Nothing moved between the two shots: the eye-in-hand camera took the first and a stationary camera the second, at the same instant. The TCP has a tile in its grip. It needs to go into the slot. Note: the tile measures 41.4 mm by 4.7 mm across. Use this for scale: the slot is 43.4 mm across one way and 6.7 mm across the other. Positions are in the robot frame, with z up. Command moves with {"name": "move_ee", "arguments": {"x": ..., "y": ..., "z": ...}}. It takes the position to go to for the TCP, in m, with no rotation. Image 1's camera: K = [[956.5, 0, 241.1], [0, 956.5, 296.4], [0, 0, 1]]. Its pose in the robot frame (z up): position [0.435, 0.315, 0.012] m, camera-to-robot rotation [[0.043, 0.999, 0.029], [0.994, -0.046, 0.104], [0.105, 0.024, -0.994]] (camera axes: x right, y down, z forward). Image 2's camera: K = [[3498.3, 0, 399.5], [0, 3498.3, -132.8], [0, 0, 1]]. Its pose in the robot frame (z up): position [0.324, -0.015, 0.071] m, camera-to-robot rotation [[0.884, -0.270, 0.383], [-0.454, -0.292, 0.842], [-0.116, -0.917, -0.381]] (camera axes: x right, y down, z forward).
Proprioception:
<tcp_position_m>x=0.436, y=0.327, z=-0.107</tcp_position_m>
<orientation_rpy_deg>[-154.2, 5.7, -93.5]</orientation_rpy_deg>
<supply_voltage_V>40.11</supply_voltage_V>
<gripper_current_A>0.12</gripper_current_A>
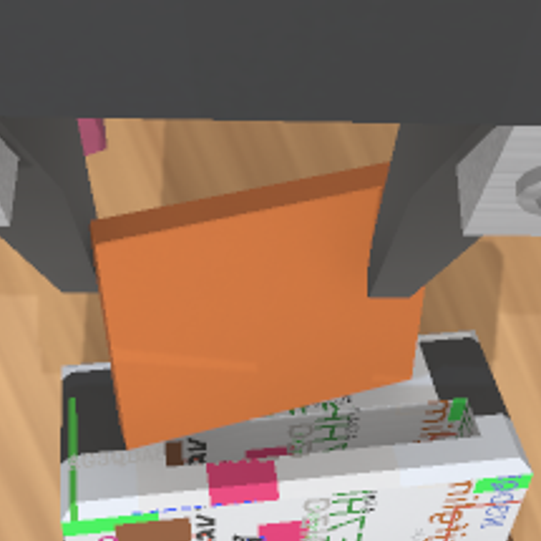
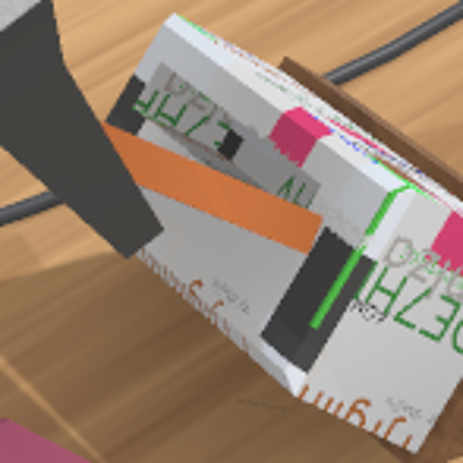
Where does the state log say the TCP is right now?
x=0.436, y=0.327, z=-0.107

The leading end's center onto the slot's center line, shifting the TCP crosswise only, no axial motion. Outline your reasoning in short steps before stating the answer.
Now at x=0.436, y=0.327, z=-0.107
Move by x=0.003, y=0.007, z=0.004
x: 0.436 + 0.003 = 0.439
y: 0.327 + 0.007 = 0.334
z: -0.107 + 0.004 = -0.103
Answer: {"name": "move_ee", "arguments": {"x": 0.439, "y": 0.334, "z": -0.103}}

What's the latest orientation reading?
[-154.2, 5.7, -93.5]
